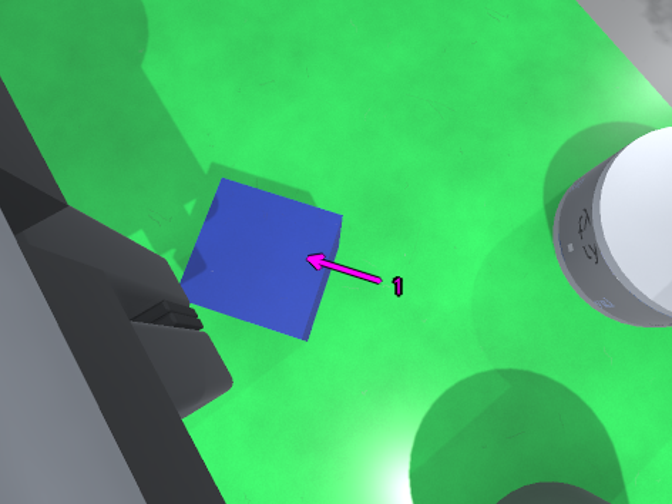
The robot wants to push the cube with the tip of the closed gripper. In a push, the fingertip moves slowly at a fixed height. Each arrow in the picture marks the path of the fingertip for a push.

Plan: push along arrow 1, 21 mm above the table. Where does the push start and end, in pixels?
From [378, 280] to [309, 258]

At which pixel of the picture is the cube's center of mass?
[269, 268]

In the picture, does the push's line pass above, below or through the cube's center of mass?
Above it

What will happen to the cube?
It slides, and turns counterclockwise by about 25° (seen from above).
